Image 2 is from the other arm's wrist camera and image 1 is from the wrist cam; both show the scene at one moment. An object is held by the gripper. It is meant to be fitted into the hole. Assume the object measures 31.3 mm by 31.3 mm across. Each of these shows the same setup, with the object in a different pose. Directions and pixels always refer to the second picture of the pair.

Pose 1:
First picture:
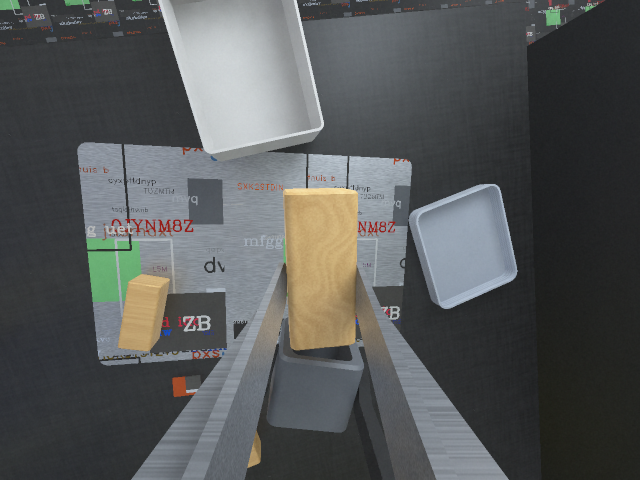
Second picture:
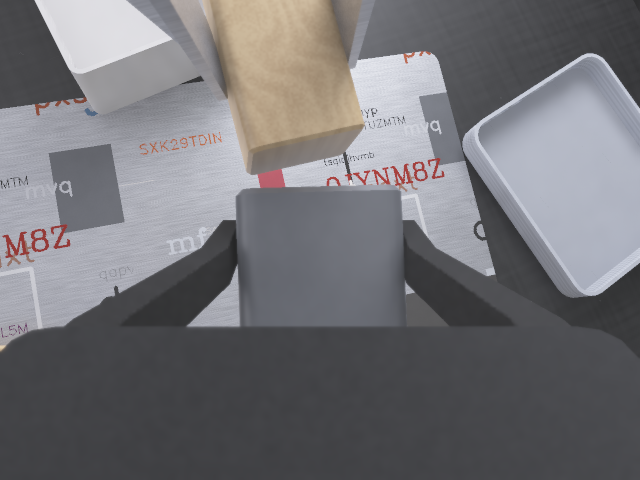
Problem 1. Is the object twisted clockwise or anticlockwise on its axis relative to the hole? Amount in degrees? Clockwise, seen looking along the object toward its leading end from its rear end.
4° anticlockwise
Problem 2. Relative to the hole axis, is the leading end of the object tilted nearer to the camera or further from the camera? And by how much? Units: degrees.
1° nearer
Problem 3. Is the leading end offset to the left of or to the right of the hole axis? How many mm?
3.1 mm left
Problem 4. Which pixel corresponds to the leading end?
[302, 153]
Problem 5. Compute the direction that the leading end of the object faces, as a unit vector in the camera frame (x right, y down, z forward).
[0.25, 0.97, -0.05]

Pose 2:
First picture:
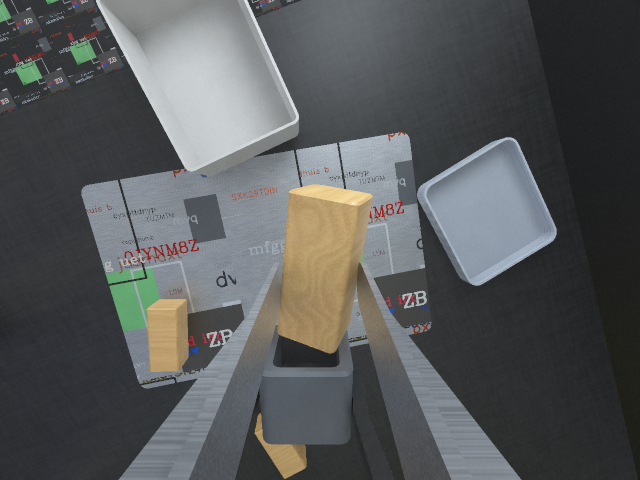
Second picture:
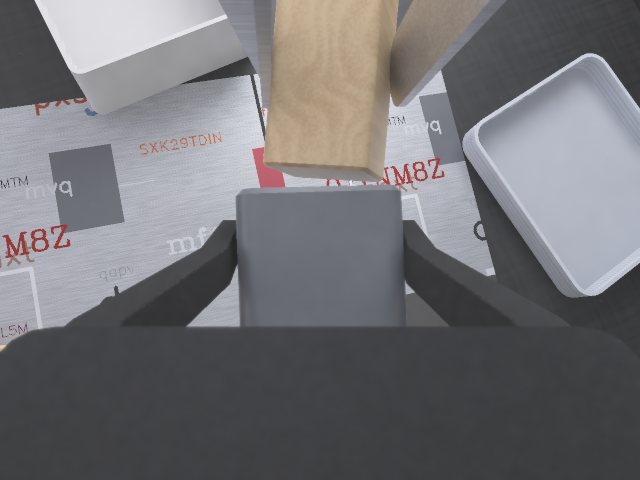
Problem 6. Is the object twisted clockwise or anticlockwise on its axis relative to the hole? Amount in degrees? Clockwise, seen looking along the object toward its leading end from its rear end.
21° clockwise
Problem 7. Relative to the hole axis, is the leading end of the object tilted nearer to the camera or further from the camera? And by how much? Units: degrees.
3° further
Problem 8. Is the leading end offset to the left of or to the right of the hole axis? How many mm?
3.4 mm right
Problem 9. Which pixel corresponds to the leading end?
[325, 174]
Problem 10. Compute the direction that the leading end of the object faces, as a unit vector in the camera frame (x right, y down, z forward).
[-0.09, 1.00, 0.02]
